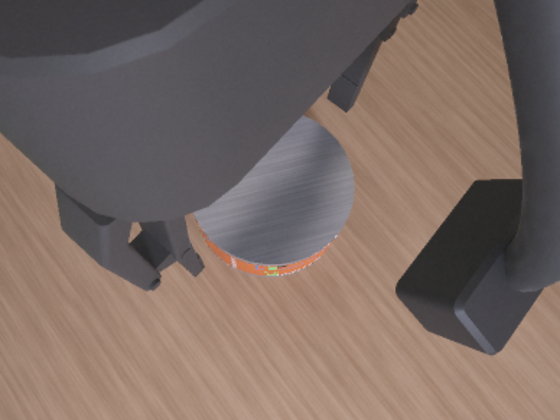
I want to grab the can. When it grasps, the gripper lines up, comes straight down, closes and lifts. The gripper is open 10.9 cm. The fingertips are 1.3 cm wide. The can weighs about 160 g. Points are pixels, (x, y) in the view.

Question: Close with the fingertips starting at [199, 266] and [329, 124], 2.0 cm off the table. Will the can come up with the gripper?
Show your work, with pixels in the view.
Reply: Way in: clear.
The fingers overlap it by 1.5 cm from their tips.
Width at the pads: 8.4 cm
Once gripped, the pads press on it head-on.
Weight: about 160 g
Center of mass: [269, 195], 0.2 cm horizontally from the middle of where it's gripped
The pads can hold that.
Answer: Yes.
